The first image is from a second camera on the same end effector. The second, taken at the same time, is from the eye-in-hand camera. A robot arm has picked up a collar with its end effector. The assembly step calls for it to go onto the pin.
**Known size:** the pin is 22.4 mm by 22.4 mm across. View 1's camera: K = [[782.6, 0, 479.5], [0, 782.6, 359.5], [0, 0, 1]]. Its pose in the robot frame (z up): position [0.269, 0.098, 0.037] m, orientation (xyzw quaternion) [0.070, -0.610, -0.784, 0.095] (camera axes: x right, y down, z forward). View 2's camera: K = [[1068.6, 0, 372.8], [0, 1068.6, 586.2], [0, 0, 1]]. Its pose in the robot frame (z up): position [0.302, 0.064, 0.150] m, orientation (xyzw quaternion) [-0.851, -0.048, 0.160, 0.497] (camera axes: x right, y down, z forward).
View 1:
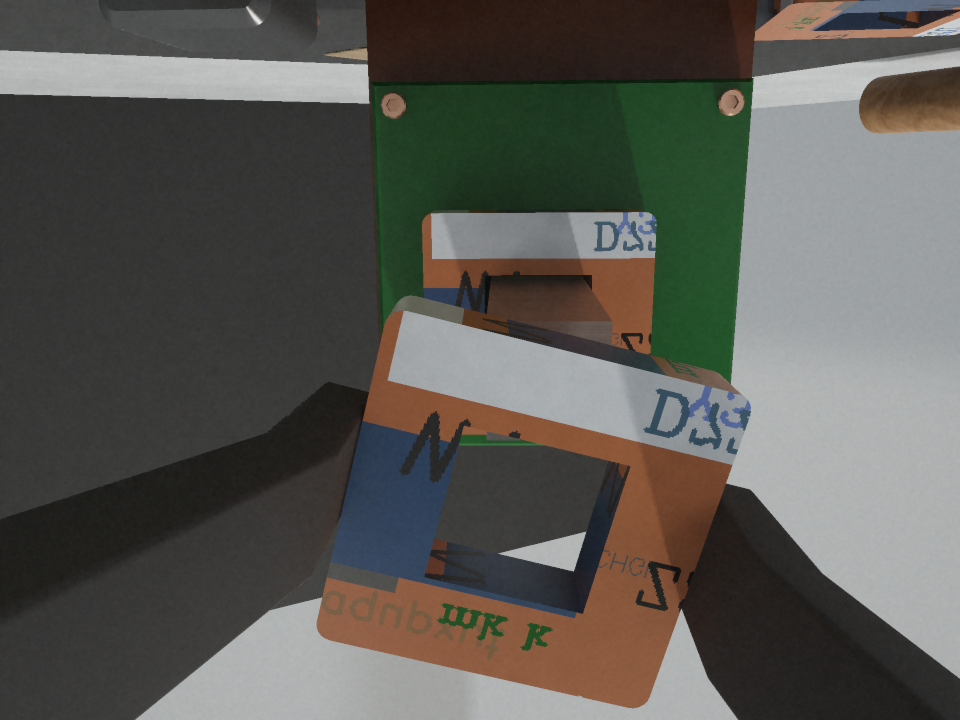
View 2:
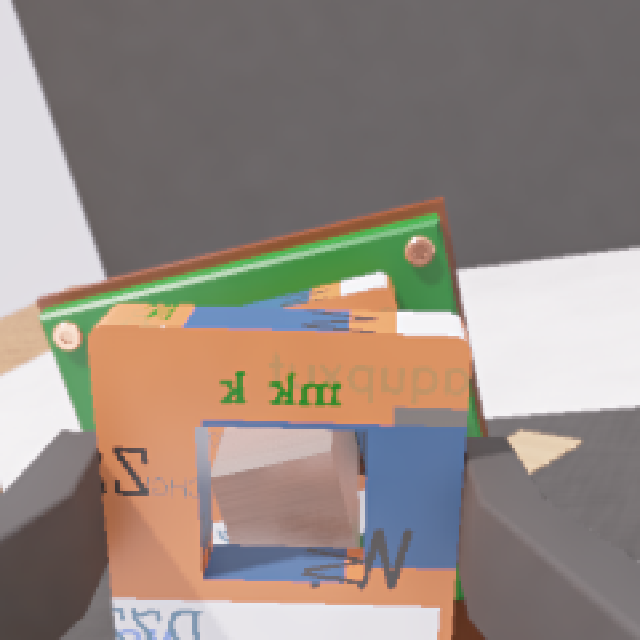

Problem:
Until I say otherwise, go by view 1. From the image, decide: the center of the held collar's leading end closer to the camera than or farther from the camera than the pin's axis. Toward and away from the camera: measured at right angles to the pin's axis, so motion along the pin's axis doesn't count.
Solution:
Farther
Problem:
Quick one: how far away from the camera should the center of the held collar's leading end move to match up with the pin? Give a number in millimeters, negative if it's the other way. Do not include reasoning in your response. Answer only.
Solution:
-13.3
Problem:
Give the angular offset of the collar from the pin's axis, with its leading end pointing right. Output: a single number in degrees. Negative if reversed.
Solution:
-1
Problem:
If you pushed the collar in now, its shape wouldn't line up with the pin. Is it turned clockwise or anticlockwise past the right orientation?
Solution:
It's turned clockwise past it.
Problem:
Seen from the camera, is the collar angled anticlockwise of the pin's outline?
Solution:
No
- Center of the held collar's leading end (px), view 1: [521, 487]
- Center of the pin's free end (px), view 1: [548, 382]
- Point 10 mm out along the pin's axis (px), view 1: [551, 398]
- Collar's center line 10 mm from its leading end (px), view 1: [524, 514]
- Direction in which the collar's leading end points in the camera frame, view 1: [0.01, -0.25, 0.97]
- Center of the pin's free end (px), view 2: [286, 521]
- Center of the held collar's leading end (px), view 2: [288, 475]
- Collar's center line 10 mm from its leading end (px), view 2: [283, 500]
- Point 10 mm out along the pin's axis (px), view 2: [283, 544]
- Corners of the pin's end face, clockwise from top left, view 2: [208, 478], [330, 451], [360, 561], [244, 586]
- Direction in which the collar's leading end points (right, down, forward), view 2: [0.01, -0.47, 0.88]
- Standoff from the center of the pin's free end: 15.1 mm
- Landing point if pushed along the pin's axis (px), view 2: [292, 443]
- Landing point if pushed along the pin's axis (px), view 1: [519, 454]
